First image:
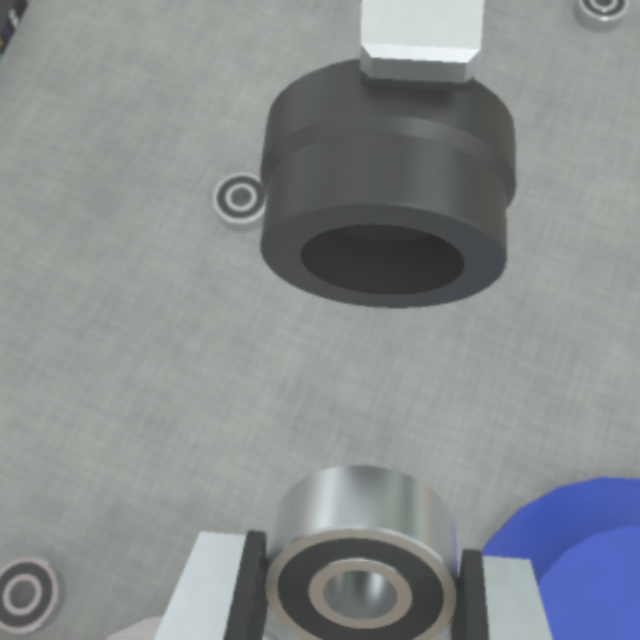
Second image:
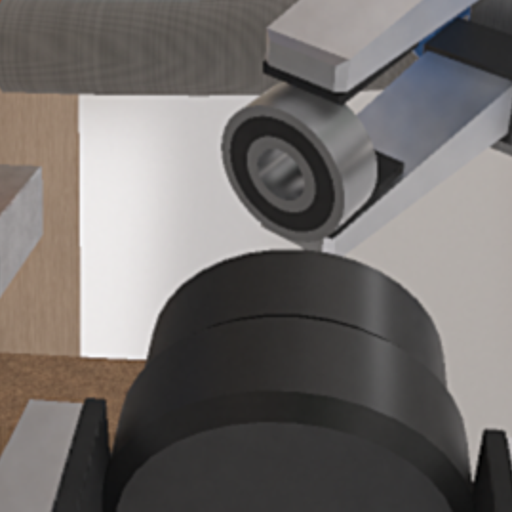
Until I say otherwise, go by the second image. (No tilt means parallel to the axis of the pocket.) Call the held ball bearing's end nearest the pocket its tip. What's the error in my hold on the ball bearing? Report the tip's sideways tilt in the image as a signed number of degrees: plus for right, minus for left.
-33°
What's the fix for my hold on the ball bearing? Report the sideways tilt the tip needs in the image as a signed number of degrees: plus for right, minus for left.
33°
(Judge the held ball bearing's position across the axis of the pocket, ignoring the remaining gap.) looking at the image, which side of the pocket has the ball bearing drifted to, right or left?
left
